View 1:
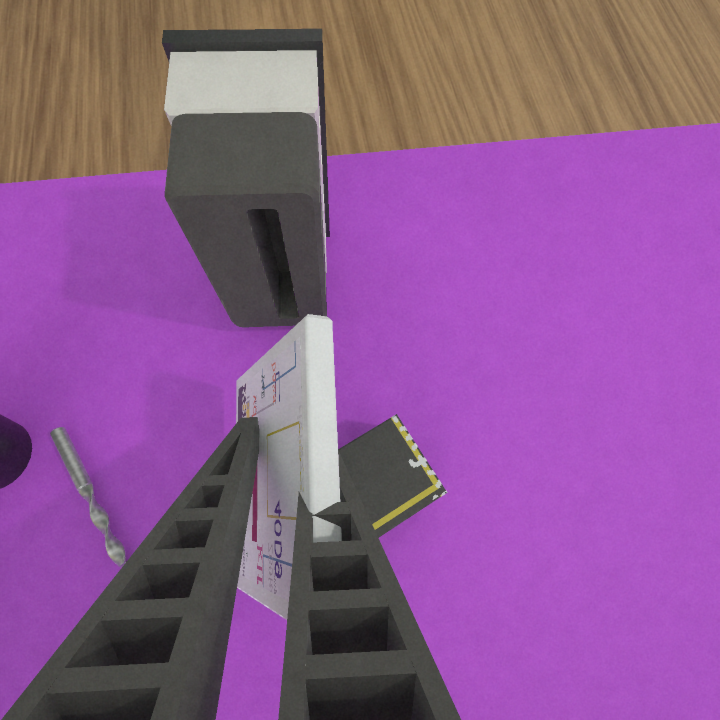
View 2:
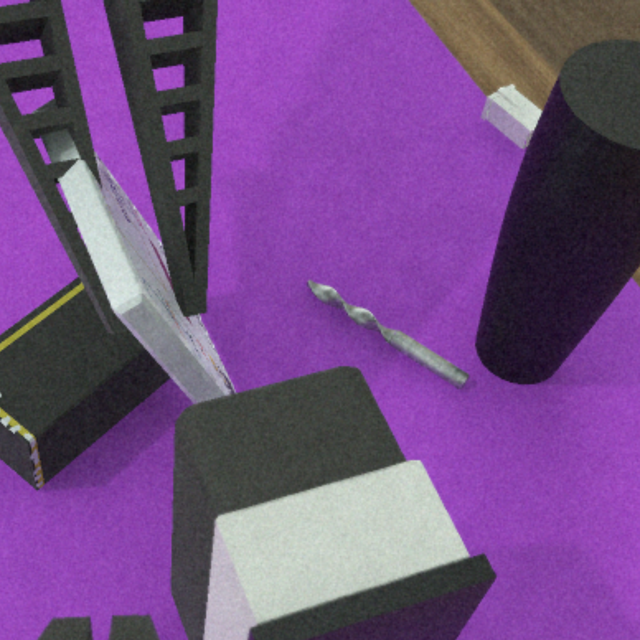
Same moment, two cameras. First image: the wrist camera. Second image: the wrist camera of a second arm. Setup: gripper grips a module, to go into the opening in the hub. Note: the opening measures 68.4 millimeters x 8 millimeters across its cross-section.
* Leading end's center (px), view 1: (275, 352)
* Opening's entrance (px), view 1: (278, 275)
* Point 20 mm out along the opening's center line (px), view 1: (277, 331)
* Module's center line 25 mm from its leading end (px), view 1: (276, 436)
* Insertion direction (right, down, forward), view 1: [-0.05, -0.94, 0.33]
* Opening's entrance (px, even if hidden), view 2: (234, 494)
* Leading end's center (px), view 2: (194, 383)
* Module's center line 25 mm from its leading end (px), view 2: (160, 307)
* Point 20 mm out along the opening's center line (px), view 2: (205, 423)
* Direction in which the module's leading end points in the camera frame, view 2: [0.36, 0.79, -0.50]
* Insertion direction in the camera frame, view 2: [0.35, 0.82, -0.44]
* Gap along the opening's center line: 0.0287 m
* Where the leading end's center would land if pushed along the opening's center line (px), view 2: (236, 484)
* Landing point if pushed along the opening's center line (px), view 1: (275, 268)
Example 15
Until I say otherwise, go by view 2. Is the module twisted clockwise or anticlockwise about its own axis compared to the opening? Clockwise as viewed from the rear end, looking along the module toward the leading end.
Clockwise
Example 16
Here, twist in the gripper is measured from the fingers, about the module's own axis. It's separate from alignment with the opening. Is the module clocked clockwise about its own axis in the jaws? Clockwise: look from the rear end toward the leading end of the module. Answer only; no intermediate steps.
Yes
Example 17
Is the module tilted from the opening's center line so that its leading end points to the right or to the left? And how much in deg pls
1° right
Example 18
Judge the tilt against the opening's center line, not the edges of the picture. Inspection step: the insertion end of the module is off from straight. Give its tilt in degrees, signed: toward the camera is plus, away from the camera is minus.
4°
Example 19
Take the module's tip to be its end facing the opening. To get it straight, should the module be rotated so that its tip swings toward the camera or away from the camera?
Away from the camera
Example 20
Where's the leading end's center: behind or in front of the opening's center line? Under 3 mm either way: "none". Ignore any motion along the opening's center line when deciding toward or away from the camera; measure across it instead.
In front
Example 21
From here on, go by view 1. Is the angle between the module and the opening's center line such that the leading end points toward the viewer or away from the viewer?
Toward
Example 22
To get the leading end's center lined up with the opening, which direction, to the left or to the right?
Right
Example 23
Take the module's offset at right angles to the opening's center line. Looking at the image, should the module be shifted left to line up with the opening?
No
